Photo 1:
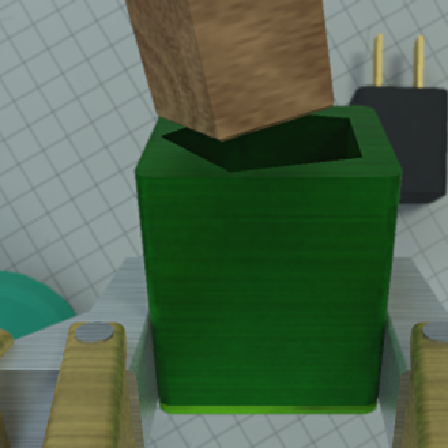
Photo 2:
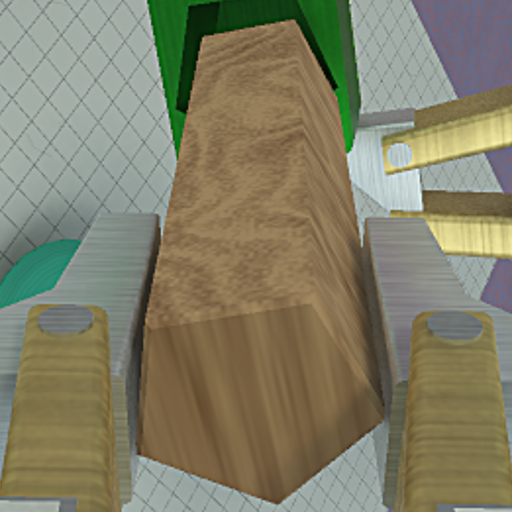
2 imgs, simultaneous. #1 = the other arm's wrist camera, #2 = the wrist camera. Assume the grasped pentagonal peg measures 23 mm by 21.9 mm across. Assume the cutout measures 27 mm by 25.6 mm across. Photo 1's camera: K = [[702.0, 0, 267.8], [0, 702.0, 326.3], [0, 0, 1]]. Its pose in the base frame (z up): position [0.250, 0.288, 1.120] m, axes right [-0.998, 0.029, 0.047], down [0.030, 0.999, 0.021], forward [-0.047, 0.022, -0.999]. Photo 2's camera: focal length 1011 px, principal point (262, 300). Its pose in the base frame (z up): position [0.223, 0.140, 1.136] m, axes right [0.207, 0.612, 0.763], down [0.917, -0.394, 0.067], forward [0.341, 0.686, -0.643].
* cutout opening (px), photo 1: (268, 136)
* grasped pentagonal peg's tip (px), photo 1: (251, 101)
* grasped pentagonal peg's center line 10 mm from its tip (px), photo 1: (235, 18)
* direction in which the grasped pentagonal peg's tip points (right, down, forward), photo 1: [0.17, 0.78, 0.61]
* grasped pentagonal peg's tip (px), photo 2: (260, 88)
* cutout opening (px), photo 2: (251, 71)
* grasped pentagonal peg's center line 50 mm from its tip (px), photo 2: (256, 233)
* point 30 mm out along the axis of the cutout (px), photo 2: (220, 107)
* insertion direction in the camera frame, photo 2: [0.13, -0.37, 0.92]
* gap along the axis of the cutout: 5 mm
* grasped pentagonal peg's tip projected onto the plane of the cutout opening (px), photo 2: (264, 82)
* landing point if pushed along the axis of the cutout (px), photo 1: (251, 140)
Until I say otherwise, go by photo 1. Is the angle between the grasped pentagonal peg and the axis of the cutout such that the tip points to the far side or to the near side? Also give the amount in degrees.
far side, 5°
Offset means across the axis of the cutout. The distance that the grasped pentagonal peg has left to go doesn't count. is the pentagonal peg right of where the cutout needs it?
no
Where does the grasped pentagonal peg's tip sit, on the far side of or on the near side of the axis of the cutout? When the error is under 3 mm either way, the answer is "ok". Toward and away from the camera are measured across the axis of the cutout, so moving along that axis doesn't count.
ok
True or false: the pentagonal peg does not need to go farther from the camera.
False
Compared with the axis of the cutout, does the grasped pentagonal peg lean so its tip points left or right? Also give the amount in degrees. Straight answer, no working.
right, 10°
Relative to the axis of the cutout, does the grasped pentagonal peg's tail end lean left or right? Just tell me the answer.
left
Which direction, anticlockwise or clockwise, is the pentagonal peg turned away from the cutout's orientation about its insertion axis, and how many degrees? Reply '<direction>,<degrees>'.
anticlockwise,2
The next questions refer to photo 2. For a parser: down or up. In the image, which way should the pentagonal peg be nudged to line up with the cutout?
up
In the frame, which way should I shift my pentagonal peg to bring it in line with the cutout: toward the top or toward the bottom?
top
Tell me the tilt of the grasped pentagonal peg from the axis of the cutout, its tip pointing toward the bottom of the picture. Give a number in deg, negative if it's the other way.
-9
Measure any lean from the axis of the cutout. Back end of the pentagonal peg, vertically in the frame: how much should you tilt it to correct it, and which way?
9°, up
